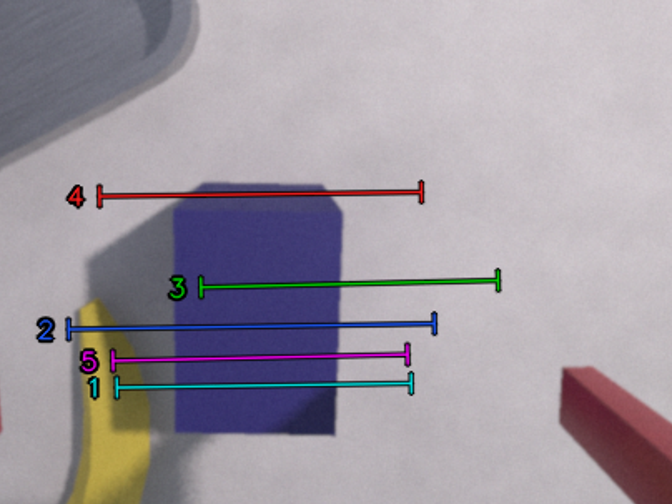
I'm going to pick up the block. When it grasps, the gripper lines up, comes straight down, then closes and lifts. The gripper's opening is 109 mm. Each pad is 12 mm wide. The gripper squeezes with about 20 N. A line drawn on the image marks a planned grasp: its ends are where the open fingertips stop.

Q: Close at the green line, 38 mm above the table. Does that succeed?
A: No.
